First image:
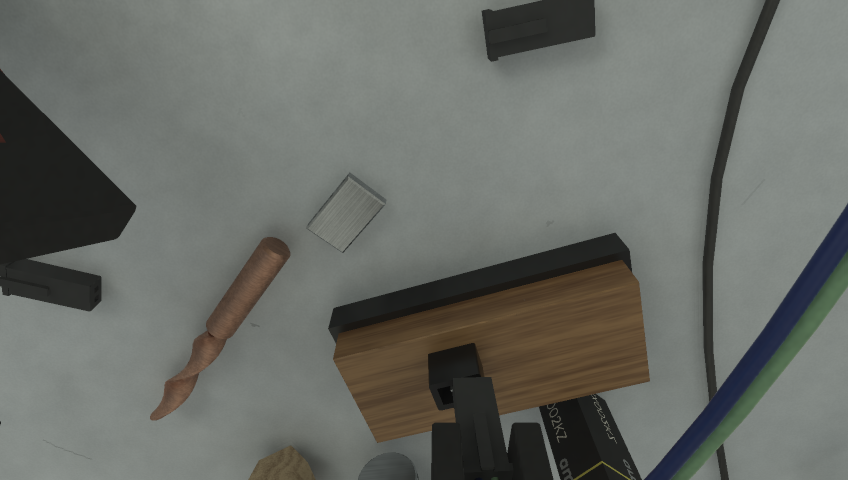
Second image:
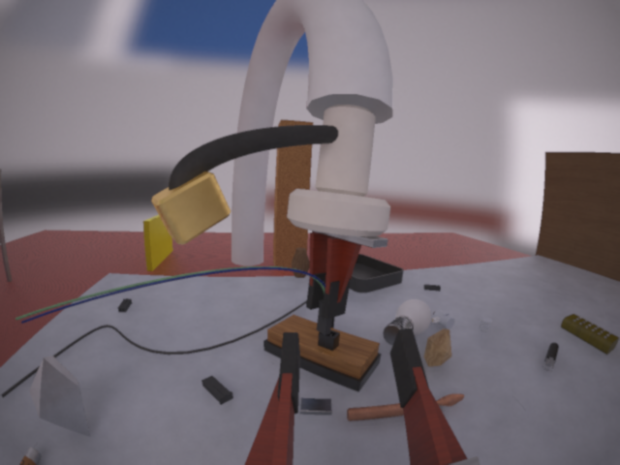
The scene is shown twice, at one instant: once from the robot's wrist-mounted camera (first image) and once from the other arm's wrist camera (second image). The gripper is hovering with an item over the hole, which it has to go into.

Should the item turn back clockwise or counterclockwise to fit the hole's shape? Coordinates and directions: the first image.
counterclockwise
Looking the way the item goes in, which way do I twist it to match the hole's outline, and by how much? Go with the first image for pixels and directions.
Counterclockwise, 17°
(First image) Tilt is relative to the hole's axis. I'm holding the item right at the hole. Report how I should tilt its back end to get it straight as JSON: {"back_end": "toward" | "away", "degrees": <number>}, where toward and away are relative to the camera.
{"back_end": "toward", "degrees": 6}
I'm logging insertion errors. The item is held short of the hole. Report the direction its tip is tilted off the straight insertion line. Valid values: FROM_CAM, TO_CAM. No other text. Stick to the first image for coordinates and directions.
TO_CAM
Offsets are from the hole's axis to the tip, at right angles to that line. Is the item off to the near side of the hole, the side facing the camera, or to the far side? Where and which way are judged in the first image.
near
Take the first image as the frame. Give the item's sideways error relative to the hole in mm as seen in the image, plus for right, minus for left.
+4.1 mm
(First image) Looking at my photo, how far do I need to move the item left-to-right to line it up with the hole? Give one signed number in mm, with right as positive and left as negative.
-4.1 mm
